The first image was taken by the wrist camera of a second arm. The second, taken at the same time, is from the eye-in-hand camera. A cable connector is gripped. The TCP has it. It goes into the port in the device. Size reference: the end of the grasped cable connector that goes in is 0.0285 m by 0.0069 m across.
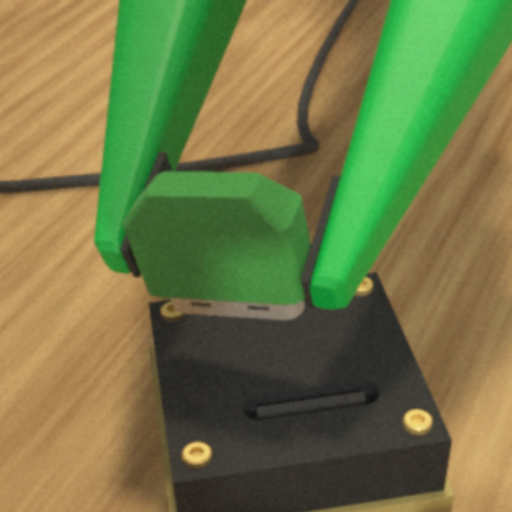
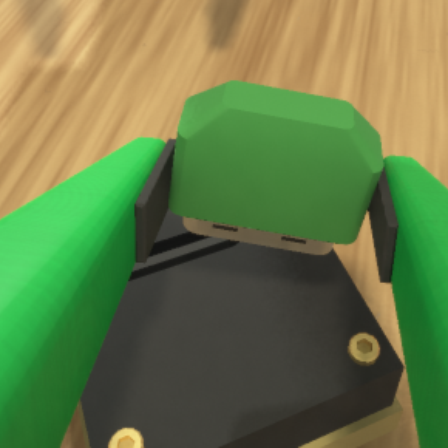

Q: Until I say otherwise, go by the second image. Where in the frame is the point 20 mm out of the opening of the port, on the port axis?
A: (170, 186)

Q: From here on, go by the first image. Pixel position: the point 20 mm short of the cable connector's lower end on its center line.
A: (215, 228)

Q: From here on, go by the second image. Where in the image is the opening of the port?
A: (177, 249)

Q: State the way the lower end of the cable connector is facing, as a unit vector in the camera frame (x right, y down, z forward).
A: [-0.17, 0.81, 0.56]

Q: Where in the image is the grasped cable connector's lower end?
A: (258, 231)

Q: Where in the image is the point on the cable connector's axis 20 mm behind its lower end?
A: (277, 151)

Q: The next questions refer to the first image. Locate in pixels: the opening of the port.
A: (311, 400)

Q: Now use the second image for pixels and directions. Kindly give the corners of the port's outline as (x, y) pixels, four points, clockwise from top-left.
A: (106, 258), (234, 217), (246, 242), (114, 286)

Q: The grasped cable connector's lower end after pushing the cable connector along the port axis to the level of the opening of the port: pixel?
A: (256, 282)

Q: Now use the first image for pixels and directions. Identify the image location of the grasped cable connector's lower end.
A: (237, 306)

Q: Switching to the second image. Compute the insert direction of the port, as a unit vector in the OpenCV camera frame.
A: [-0.02, 0.77, 0.63]

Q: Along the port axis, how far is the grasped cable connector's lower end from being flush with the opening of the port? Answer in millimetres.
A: 16.7 mm

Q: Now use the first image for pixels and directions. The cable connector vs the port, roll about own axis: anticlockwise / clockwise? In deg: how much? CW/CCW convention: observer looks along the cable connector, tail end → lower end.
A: 28° clockwise

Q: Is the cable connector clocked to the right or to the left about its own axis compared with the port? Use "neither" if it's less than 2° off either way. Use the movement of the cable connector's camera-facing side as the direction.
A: Left

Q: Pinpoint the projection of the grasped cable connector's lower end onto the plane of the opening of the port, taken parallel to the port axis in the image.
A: (241, 365)

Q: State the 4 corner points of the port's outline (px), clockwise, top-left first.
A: (241, 398), (373, 379), (382, 402), (246, 422)

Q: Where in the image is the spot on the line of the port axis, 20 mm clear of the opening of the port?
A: (311, 327)

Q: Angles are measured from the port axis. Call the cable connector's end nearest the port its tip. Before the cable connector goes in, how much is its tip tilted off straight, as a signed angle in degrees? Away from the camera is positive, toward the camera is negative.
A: +2°

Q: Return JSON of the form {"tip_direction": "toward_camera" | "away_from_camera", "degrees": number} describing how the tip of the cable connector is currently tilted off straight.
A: {"tip_direction": "away_from_camera", "degrees": 2}

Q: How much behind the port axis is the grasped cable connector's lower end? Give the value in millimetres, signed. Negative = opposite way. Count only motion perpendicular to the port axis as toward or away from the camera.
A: 11.4

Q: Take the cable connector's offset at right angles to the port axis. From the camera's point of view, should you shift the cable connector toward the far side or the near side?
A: The near side

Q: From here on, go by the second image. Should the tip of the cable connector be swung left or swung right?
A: It should be swung right.
